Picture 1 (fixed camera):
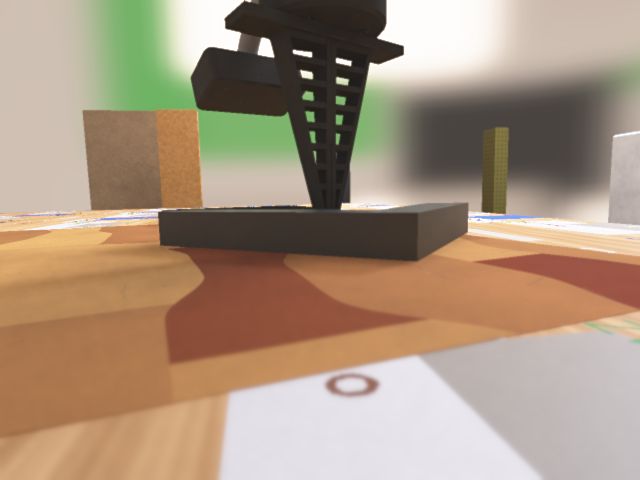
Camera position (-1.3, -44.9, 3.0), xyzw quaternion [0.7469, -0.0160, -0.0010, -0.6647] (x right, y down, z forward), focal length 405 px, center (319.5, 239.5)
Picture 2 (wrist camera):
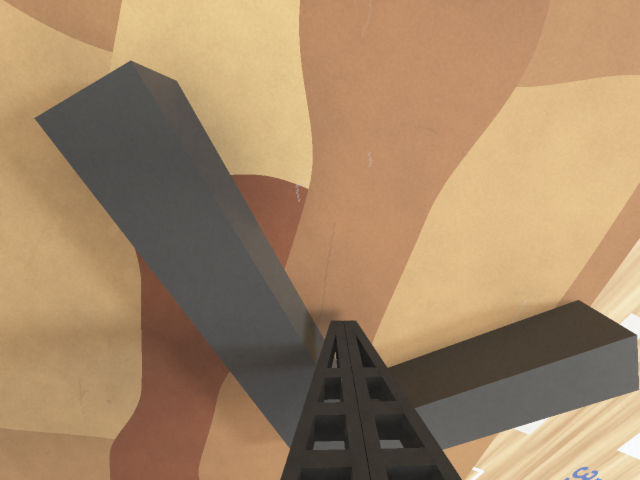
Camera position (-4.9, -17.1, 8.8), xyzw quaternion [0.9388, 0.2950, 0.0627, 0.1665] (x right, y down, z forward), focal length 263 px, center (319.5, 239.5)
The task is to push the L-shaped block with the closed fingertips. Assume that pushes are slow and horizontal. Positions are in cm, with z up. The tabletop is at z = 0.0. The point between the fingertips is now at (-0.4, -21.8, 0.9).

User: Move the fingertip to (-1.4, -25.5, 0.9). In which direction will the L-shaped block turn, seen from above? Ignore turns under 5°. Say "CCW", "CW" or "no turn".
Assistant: CCW

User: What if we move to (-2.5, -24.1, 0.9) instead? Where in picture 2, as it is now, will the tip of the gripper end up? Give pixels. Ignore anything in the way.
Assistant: (261, 344)

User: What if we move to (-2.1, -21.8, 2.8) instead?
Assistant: (302, 343)
